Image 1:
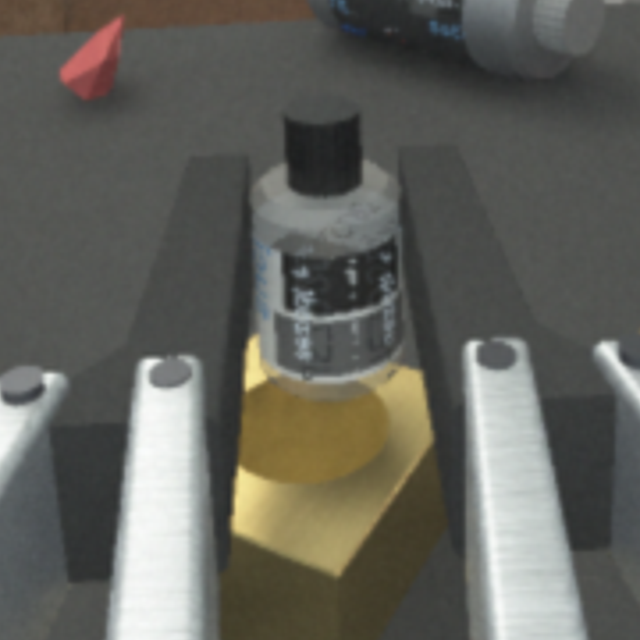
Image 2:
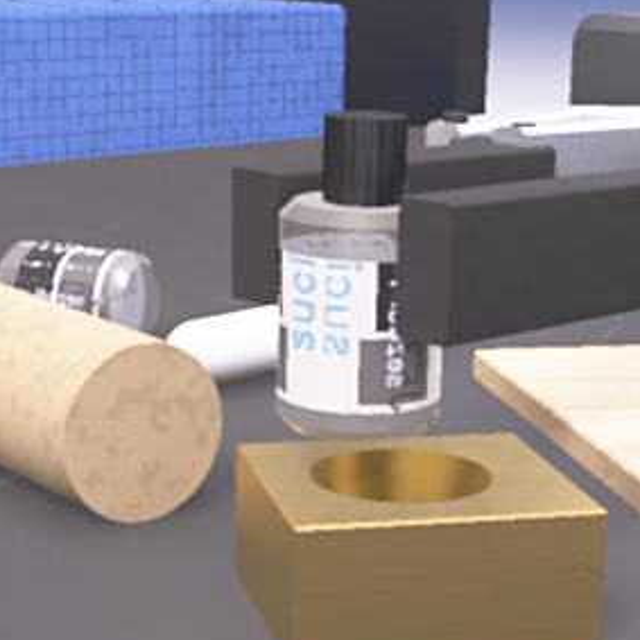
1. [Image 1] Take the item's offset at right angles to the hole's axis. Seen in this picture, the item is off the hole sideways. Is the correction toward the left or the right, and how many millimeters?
Toward the left, 4.8 mm
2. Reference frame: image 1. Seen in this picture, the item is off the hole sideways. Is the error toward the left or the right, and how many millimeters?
Toward the right, 4.8 mm
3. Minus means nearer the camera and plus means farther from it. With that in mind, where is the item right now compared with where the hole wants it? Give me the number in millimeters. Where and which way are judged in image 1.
+4.7 mm
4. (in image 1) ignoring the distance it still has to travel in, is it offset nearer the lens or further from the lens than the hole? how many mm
further from the lens, 4.7 mm
